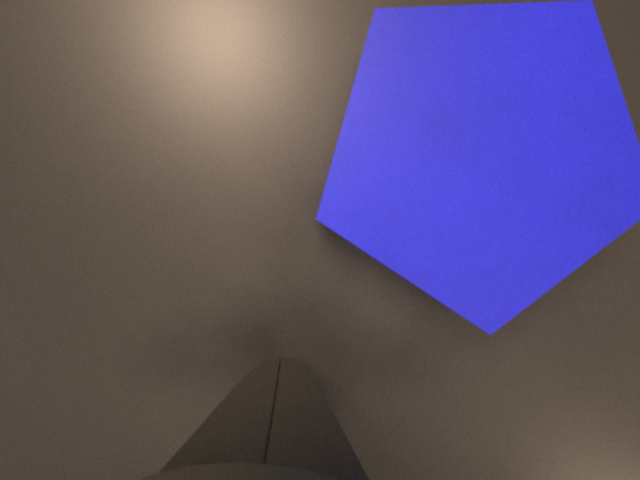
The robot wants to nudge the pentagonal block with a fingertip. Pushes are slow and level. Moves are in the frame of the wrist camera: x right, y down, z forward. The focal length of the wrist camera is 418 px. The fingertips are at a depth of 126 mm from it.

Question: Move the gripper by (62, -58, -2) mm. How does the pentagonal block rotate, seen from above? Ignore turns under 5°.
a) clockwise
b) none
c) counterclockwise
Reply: c

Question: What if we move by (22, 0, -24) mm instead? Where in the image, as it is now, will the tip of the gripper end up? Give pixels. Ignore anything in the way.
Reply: (362, 394)

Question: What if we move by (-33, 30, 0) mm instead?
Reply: (173, 463)

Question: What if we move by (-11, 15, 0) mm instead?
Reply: (244, 415)
